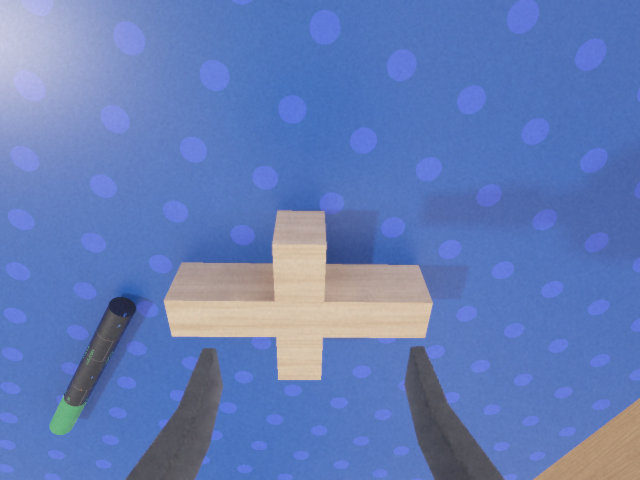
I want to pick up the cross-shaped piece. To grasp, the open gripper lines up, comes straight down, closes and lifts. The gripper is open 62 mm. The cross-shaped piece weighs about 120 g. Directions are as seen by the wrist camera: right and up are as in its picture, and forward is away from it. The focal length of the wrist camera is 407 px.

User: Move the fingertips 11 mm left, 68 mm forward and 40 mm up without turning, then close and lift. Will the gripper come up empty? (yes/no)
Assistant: no
